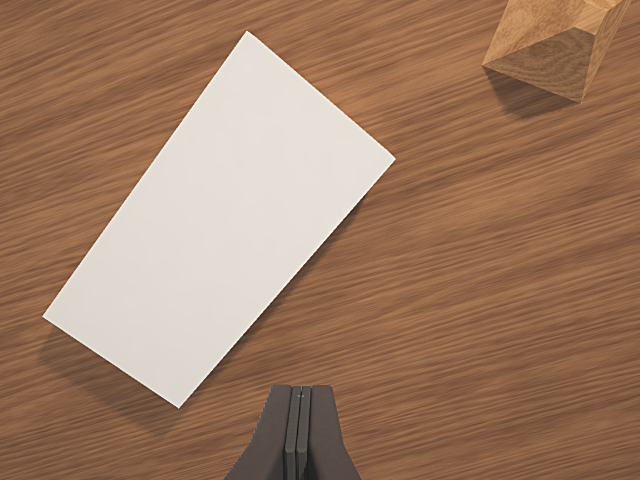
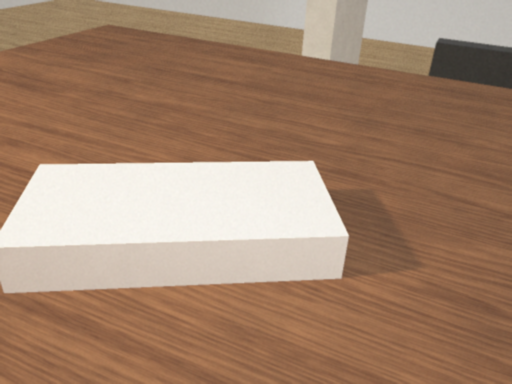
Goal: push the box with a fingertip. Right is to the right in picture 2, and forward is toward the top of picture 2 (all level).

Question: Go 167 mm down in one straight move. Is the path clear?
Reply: No.
